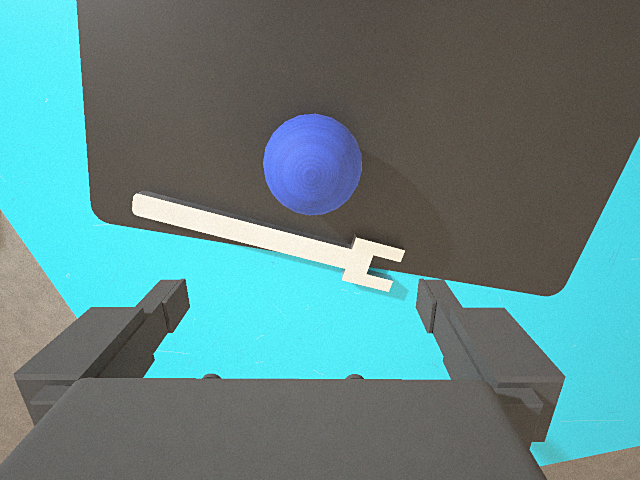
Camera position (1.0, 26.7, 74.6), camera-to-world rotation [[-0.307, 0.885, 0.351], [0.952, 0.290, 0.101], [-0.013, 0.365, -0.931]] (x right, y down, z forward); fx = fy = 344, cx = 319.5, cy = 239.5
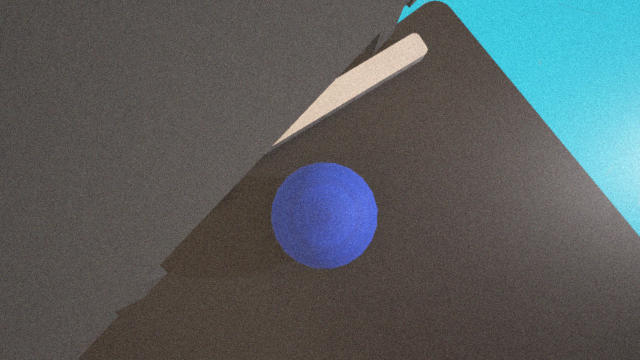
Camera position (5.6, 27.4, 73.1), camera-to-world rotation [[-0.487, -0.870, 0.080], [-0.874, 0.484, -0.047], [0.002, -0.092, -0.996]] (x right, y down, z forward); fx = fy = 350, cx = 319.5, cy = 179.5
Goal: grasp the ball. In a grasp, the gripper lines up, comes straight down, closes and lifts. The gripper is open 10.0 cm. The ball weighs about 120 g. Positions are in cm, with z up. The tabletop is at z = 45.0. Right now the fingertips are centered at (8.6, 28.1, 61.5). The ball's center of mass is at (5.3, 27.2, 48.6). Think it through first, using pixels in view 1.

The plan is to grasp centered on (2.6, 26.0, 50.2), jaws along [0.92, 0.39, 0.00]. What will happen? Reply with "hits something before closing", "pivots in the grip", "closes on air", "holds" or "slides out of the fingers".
Open fingertips: (299, 40) and (314, 197)
Their height above the table: 5.2 cm
Way in: a finger hits the ball at (309, 203).
Answer: hits something before closing
